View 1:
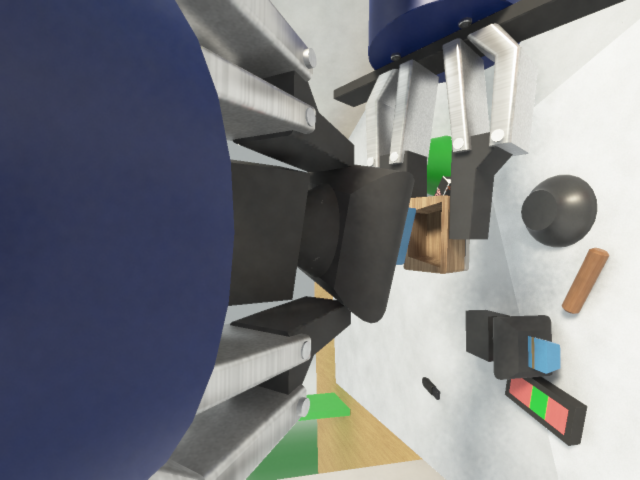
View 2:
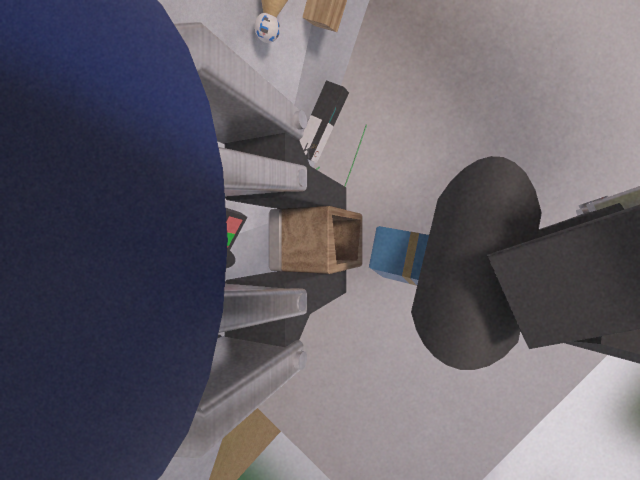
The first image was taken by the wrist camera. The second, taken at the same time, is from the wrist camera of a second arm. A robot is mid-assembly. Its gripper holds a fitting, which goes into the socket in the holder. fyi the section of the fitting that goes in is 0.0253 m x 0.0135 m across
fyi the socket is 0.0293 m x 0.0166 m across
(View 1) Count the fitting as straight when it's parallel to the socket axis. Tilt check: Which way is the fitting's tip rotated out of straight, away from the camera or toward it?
The tip is rotated 11° toward the camera.
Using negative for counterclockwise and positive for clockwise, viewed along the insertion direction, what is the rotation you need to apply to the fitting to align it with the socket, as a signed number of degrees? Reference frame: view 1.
-15°
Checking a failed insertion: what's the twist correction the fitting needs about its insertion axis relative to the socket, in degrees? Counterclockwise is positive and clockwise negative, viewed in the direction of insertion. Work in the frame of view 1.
15°
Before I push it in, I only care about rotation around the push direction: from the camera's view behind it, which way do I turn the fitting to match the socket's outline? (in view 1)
Counterclockwise
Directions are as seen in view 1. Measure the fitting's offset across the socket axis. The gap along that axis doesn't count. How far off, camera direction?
5 mm too far from the camera.
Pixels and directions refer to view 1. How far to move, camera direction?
5 mm toward the camera.
